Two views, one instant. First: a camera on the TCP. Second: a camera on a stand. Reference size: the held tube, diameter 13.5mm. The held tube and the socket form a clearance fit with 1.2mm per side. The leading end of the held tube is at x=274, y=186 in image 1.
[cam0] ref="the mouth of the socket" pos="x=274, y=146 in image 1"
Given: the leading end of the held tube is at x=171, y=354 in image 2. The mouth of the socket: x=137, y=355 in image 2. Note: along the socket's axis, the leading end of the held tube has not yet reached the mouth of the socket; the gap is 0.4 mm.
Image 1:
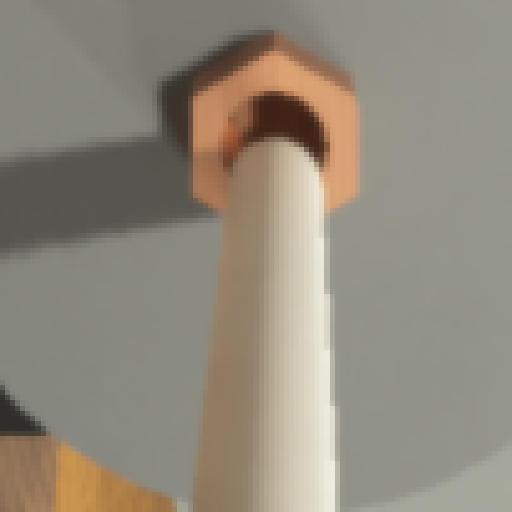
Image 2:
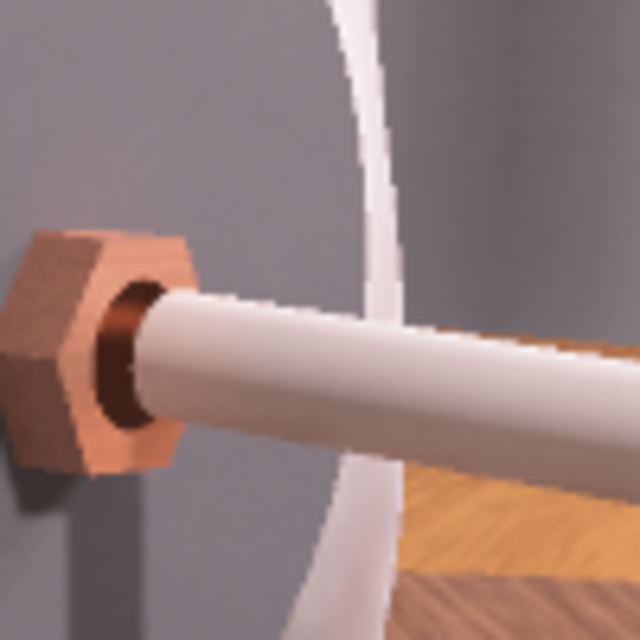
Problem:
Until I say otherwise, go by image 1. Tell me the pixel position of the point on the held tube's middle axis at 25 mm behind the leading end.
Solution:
x=271, y=269
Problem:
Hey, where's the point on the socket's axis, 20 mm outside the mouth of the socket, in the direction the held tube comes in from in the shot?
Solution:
x=276, y=208
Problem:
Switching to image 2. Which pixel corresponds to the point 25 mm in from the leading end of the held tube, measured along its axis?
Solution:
x=369, y=388
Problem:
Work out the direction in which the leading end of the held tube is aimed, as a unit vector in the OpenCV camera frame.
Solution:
[-0.84, -0.08, 0.54]
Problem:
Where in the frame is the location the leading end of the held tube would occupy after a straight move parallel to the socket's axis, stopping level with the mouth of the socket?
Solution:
x=168, y=353
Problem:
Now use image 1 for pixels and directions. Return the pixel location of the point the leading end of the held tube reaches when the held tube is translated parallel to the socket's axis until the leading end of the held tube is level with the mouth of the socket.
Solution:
x=274, y=185
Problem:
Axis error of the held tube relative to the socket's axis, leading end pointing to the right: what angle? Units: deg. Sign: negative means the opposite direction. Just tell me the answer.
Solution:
2
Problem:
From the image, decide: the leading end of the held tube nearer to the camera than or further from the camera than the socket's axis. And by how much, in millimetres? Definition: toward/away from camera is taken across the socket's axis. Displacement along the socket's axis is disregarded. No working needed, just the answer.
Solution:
5.6 mm further
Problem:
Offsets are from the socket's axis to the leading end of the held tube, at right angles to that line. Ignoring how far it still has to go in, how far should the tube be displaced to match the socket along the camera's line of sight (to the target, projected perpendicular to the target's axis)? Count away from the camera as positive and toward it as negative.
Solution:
-5.6 mm
